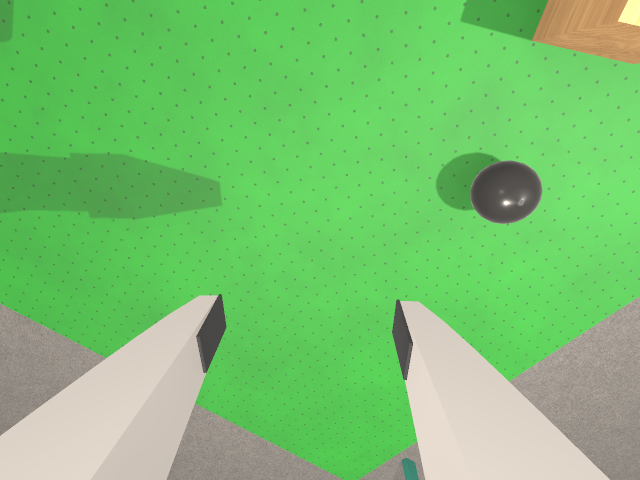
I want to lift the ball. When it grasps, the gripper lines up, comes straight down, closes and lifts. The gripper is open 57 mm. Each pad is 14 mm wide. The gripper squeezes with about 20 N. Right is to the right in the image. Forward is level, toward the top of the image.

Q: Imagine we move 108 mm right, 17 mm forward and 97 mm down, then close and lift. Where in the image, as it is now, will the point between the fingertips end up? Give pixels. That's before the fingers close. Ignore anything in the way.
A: (507, 185)

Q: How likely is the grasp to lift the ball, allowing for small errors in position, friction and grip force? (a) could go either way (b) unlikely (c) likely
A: c
